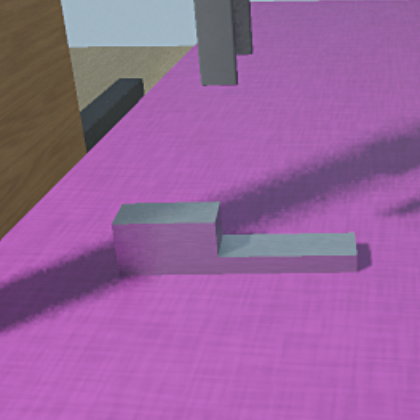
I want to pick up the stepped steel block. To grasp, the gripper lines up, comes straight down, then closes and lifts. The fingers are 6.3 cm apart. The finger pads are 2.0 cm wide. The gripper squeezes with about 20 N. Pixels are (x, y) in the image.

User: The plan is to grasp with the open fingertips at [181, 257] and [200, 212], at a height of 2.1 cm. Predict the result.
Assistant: It's held firmly, and lifts cleanly.
